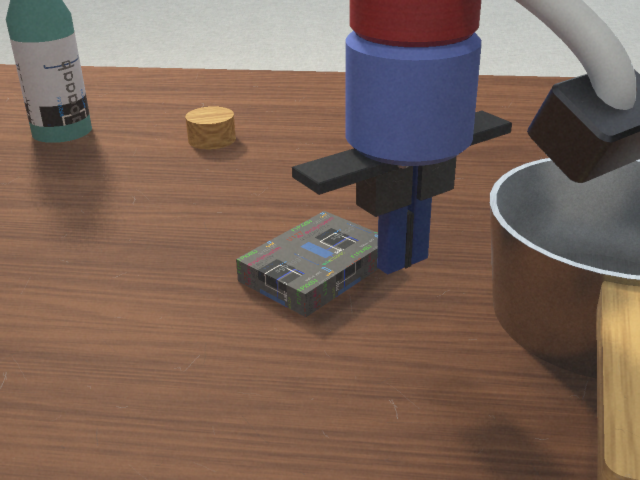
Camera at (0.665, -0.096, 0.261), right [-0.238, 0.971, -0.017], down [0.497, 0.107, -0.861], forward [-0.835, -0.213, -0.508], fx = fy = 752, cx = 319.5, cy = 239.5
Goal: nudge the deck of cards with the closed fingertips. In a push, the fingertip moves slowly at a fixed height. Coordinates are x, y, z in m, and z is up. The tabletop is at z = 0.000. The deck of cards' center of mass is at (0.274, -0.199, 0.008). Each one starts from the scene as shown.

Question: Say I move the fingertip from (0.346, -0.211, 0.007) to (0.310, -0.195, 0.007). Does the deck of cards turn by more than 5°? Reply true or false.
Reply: true

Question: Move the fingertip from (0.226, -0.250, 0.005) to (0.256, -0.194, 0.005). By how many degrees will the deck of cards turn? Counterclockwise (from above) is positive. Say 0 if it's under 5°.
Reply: -24

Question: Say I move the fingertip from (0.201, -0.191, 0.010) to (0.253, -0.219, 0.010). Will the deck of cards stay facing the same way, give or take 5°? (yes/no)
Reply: no

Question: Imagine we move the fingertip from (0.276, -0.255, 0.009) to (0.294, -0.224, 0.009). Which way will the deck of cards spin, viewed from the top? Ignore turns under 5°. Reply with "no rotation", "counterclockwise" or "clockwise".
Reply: counterclockwise

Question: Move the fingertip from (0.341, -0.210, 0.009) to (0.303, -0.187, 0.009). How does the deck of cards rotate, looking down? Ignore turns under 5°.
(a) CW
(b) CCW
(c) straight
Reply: b

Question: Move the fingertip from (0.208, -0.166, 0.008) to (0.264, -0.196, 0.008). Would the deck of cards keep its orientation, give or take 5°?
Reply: Yes.

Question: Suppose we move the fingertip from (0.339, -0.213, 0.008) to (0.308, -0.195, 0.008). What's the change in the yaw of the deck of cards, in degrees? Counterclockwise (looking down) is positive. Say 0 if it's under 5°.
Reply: 16
